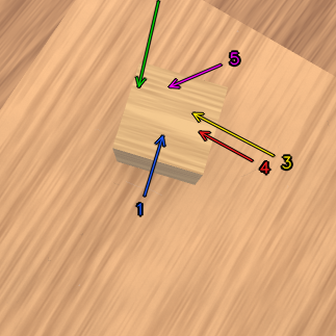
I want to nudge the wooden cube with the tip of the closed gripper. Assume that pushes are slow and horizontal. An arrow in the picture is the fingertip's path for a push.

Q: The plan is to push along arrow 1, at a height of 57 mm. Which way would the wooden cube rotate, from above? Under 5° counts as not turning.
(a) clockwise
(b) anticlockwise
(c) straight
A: c
